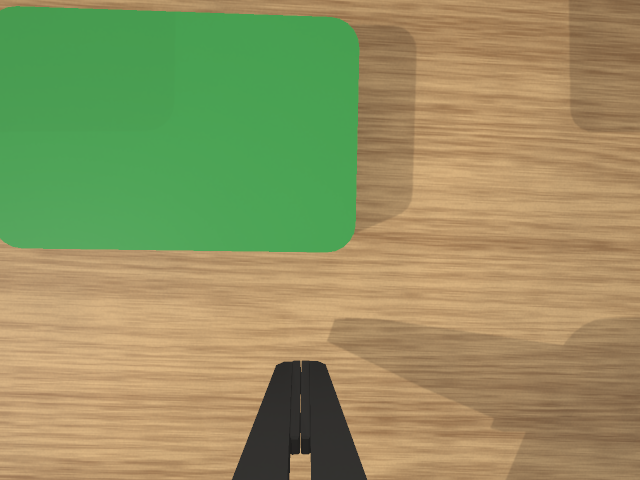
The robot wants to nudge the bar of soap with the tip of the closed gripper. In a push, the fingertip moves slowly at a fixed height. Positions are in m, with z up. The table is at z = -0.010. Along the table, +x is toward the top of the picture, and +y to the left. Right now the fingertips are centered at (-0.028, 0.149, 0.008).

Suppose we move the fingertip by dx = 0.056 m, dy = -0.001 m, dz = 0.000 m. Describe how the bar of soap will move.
It slides, and turns counterclockwise by about 20° (seen from above).
